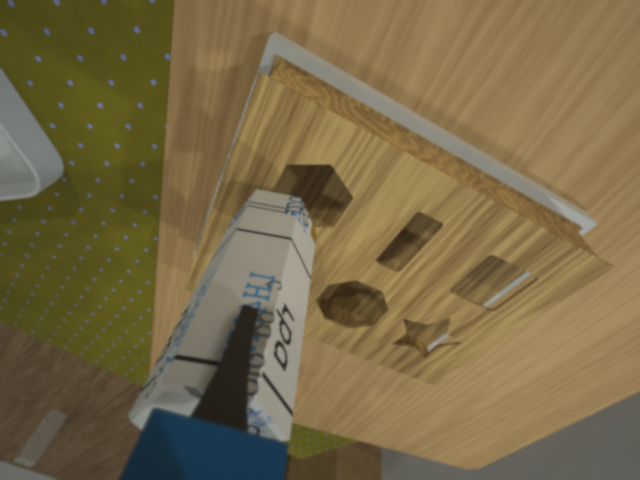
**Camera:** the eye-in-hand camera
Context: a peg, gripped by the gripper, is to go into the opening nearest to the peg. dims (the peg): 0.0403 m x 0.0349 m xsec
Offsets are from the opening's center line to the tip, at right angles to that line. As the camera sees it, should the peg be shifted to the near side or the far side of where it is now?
the near side

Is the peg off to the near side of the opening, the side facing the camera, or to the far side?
far

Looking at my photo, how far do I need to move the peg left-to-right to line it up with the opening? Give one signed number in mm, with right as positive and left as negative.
+13 mm

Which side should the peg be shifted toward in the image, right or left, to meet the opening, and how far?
Right, 13 mm

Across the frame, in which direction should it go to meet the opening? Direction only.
right

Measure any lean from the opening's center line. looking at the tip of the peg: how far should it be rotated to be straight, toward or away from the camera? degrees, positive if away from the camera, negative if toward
-5°

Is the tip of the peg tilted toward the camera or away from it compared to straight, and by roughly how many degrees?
Away from the camera, 5°

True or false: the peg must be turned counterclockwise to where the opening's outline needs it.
True

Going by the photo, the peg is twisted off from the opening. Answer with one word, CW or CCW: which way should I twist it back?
CCW

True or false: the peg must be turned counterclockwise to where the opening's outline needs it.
True
